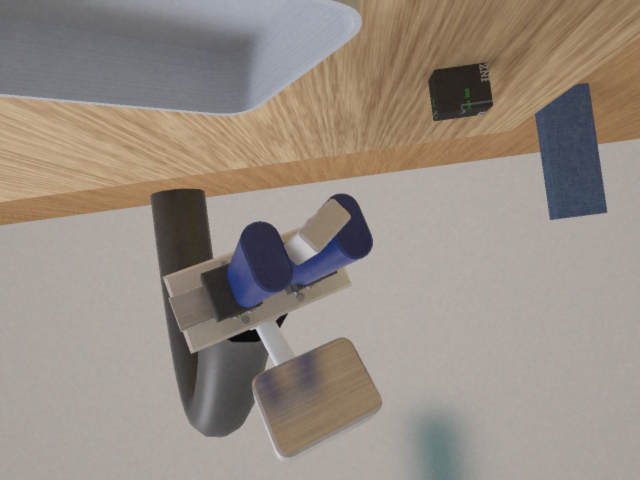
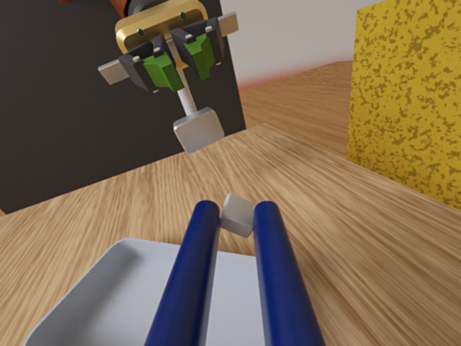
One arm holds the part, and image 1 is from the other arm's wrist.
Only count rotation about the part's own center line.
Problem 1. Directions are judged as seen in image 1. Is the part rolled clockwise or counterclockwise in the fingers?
Counterclockwise
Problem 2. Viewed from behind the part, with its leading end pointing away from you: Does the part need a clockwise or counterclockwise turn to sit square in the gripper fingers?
Counterclockwise
